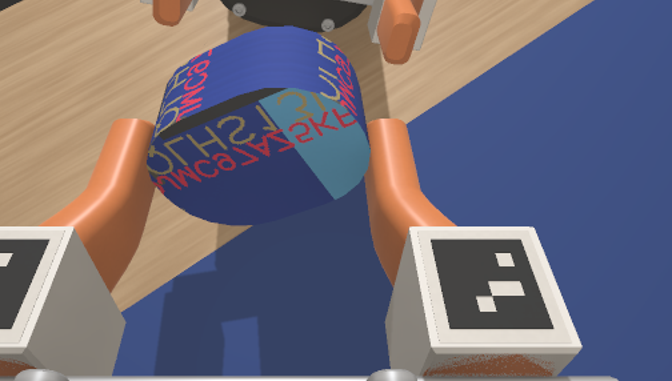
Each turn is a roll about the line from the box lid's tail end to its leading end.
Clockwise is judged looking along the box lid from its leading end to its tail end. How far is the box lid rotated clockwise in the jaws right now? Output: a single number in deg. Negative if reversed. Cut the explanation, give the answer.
+27
